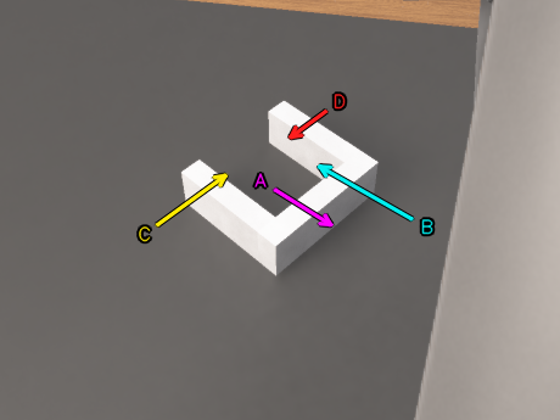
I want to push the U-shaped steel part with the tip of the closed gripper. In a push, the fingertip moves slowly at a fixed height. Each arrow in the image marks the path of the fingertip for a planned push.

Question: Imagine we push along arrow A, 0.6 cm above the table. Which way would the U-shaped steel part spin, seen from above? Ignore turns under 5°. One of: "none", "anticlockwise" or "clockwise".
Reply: none
